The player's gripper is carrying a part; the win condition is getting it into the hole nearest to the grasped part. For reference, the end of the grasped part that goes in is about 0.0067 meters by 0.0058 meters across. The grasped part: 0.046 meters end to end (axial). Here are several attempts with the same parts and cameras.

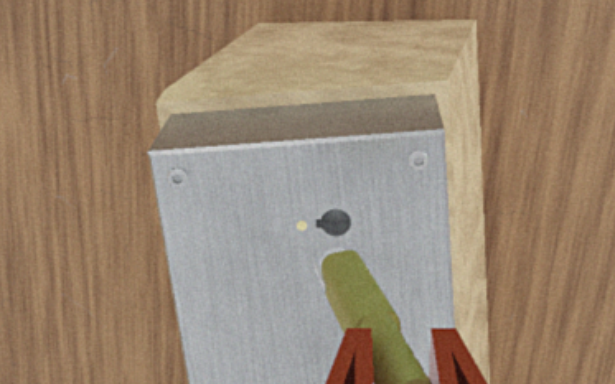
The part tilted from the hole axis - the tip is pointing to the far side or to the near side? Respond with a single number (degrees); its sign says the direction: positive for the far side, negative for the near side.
8

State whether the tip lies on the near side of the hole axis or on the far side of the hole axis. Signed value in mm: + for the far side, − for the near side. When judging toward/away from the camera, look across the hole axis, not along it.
-4.1

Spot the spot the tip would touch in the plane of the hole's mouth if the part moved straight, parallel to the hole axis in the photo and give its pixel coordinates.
(338, 204)

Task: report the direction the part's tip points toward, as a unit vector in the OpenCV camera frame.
[-0.24, -0.19, 0.95]

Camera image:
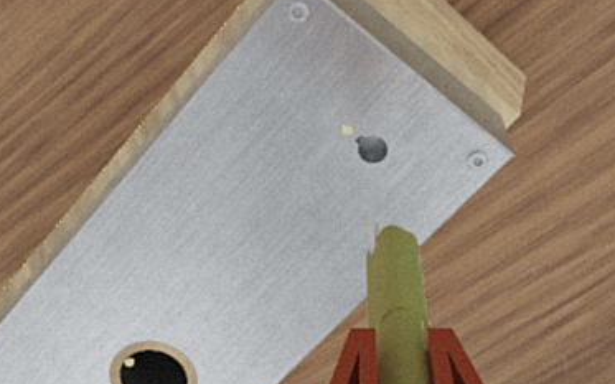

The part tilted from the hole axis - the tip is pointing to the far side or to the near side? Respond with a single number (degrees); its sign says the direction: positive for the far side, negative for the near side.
0

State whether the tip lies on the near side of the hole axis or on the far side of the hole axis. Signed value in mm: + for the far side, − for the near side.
2.8

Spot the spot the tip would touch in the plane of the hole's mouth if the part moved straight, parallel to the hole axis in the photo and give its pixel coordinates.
(390, 162)

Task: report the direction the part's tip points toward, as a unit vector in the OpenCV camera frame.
[0.00, -0.33, 0.94]

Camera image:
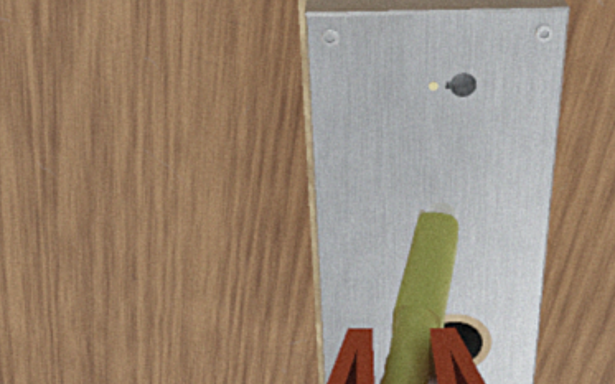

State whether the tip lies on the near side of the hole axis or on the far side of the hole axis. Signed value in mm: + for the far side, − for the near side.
-3.0

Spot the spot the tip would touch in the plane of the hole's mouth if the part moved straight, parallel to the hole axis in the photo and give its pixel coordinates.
(419, 82)

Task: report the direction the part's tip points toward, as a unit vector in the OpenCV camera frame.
[0.22, -0.43, 0.87]

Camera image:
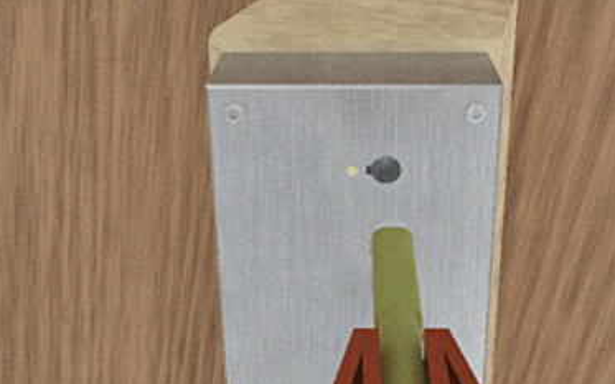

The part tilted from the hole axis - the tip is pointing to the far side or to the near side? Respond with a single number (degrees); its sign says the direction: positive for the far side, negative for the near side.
0

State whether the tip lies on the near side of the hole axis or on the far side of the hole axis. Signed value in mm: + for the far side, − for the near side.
0.0

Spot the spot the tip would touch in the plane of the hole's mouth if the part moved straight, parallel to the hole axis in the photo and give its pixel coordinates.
(386, 170)

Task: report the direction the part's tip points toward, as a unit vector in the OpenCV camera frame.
[0.00, -0.33, 0.94]

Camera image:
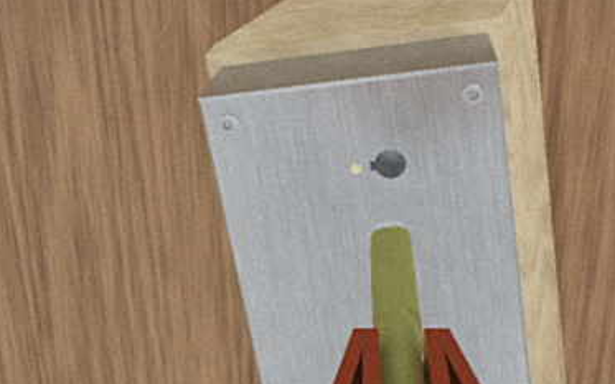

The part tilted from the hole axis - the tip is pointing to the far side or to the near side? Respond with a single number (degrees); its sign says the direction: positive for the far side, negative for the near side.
-1

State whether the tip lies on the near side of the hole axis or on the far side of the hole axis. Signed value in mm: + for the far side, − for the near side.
3.6

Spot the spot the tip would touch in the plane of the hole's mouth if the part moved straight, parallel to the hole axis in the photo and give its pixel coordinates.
(393, 181)

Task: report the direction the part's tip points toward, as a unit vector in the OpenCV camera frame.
[0.00, -0.33, 0.94]

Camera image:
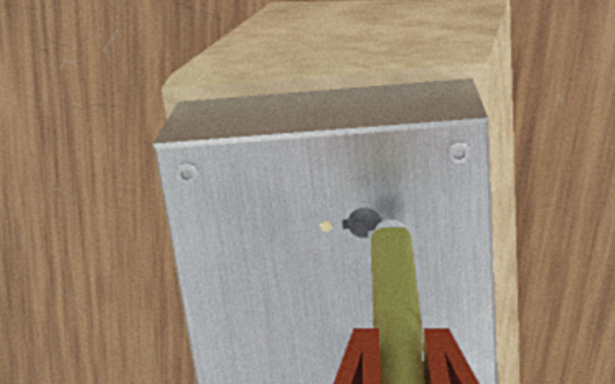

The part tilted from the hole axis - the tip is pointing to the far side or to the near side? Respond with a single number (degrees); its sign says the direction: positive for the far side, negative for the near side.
0

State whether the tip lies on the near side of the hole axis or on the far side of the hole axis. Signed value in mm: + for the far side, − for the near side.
-0.4

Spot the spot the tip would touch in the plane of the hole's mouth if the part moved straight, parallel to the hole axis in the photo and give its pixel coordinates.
(389, 220)

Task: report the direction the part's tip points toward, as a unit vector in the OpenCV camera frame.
[0.00, -0.33, 0.94]
